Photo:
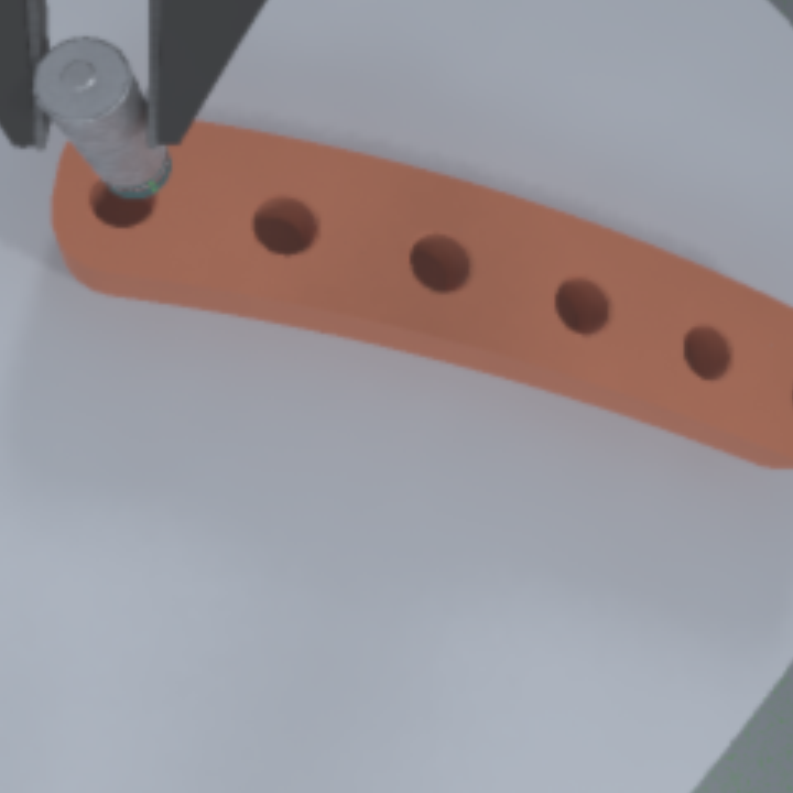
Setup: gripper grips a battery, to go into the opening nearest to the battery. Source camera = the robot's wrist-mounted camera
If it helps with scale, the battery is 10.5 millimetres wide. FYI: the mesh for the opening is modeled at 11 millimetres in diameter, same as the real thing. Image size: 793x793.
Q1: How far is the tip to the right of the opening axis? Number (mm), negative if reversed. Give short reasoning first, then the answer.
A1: Tip at (136, 166), opening at (122, 197)
Gap along the axis ≈ 19.9 mm
Pushed straight in, it lands at (136, 204)
Its miss has a component of 14.3 px to the right
Scale that way ≈ 6.03 px/mm
Offset = 14.3 / 6.03 = 2.4 mm
So: 2.4
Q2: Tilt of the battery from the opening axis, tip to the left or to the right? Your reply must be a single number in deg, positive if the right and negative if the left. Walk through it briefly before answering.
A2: Tip at (136, 166)
30 mm back along its center line: (102, 112)
If it were straight, that would be at (135, 88)
The difference has a component of 33.7 px to the left
At about 8.56 px/mm, that's 33.7 / 8.56 = 3.9 mm
Its back end leans asin(3.9 / 30) = 7° that way, so its tip points to the right
So: 7
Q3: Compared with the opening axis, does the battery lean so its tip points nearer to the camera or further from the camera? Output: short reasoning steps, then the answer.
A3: Tip at (136, 166)
30 mm back along its center line: (102, 112)
If it were straight, that would be at (135, 88)
The difference has a component of 21.8 px nearer to the camera
At about 7.08 px/mm, that's 21.8 / 7.08 = 3.1 mm
Its back end leans asin(3.1 / 30) = 6° that way, so its tip points further from the camera
So: further
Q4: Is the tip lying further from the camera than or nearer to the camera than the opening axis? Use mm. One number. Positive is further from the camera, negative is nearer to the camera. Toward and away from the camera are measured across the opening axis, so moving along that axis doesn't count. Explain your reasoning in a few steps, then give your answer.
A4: Tip at (136, 166), opening at (122, 197)
Gap along the axis ≈ 19.9 mm
Pushed straight in, it lands at (136, 204)
Its miss has a component of 7.6 px nearer to the camera
Scale that way ≈ 5.33 px/mm
Offset = 7.6 / 5.33 = 1.4 mm
So: -1.4
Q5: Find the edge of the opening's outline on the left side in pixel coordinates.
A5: (89, 199)
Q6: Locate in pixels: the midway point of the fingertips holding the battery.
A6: (98, 131)
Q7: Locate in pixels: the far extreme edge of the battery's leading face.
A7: (134, 136)
